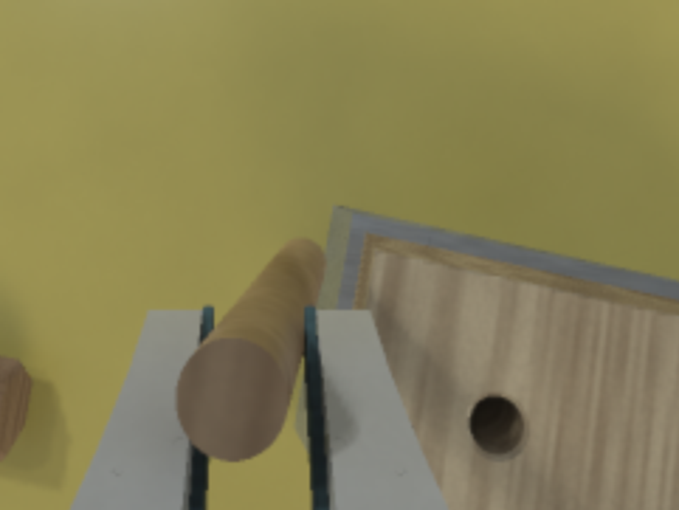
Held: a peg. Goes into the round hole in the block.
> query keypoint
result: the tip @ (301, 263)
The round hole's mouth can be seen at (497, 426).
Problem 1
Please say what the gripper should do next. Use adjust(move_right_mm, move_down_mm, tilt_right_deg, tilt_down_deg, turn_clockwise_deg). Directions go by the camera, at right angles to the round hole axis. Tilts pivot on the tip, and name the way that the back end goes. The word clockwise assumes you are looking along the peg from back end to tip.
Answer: adjust(24.6, 20.2, 2, 0, 0)
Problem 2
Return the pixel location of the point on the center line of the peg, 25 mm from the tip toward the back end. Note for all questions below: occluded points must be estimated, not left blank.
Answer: (288, 288)
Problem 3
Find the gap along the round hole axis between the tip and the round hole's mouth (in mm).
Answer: 7.6
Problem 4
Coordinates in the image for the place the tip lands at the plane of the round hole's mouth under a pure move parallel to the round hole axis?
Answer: (302, 257)
